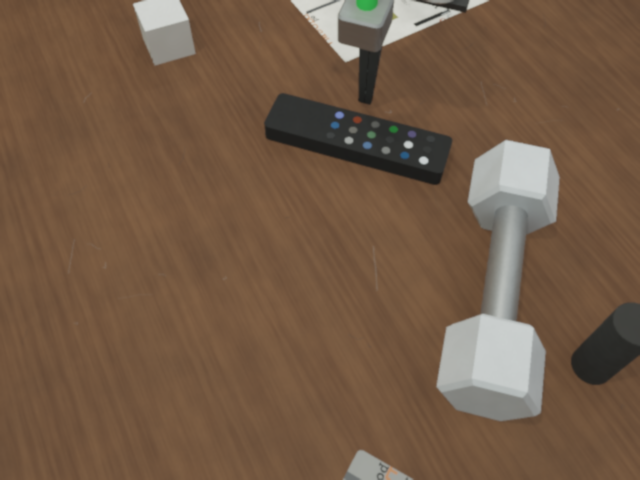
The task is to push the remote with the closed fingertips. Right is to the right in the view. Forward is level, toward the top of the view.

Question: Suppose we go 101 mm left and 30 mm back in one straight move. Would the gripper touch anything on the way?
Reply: Yes.
